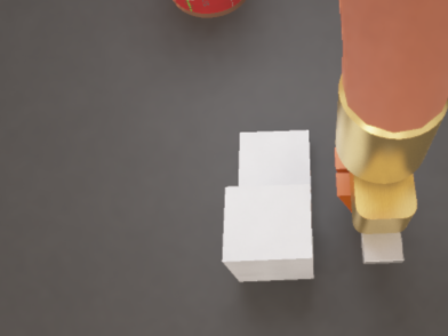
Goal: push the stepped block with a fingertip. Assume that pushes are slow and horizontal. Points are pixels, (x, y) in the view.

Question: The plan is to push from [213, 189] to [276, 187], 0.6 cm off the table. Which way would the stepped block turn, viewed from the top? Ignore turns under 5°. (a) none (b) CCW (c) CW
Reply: c

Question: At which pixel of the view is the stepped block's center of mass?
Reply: [273, 217]

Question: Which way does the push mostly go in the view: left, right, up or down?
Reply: right
